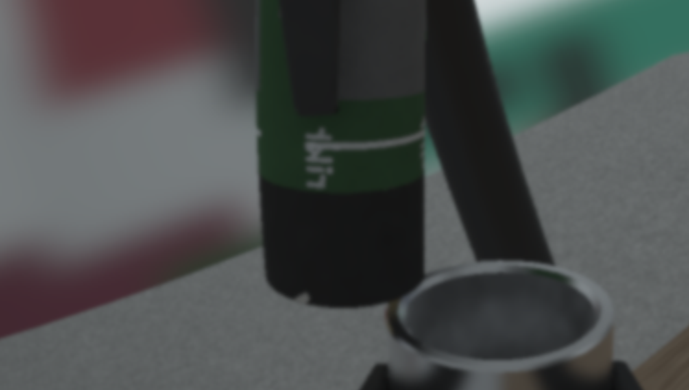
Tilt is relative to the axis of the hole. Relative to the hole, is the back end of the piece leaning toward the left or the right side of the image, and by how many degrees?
Toward the right side, 2 degrees

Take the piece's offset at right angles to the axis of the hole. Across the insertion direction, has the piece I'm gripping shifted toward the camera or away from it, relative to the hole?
It has shifted away from the camera.

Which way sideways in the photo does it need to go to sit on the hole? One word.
right

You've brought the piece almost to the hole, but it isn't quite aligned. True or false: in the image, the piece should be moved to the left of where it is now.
False

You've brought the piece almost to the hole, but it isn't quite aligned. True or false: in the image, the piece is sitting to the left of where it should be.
True
